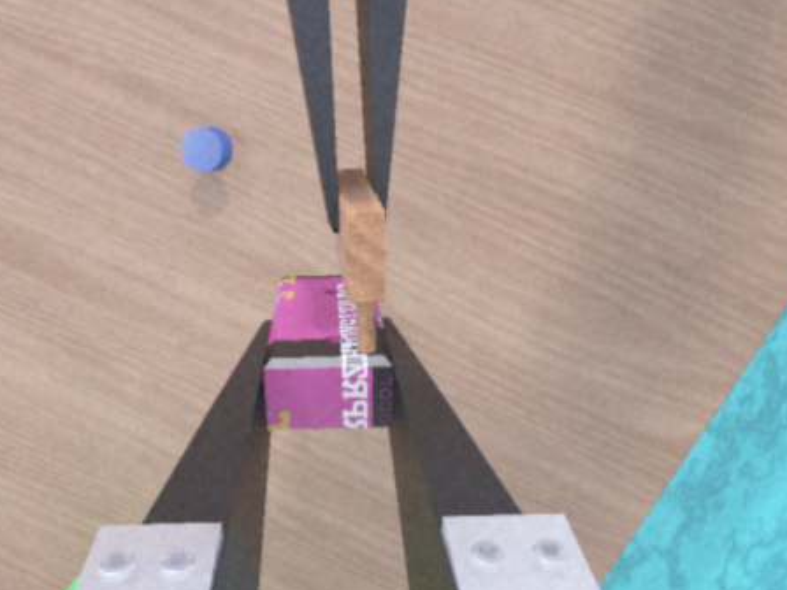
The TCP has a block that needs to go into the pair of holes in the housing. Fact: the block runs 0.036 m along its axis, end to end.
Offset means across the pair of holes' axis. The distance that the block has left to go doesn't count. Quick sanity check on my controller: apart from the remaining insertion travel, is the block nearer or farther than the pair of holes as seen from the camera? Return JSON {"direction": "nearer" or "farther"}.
{"direction": "nearer"}
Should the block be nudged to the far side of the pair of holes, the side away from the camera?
Yes
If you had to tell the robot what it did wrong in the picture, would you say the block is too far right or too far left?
I'd say it's too far right.
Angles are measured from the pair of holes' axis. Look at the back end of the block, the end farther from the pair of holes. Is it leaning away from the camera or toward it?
Toward it
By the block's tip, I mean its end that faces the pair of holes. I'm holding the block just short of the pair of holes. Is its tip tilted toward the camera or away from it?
Away from the camera.
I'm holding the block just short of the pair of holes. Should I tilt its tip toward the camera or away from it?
Toward the camera.
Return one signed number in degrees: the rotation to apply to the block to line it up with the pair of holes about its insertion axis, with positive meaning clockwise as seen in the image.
2
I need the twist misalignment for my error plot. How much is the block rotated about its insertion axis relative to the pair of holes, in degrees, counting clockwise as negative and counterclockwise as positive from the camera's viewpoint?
2°
